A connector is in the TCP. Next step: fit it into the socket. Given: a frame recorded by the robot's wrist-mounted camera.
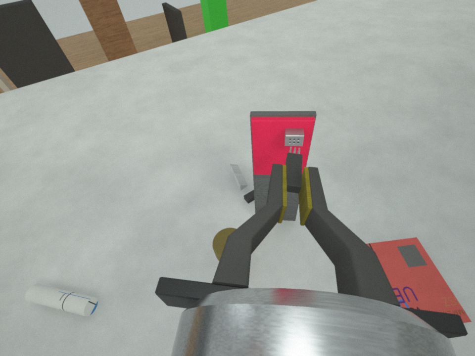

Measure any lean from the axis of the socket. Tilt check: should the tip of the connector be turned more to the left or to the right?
left
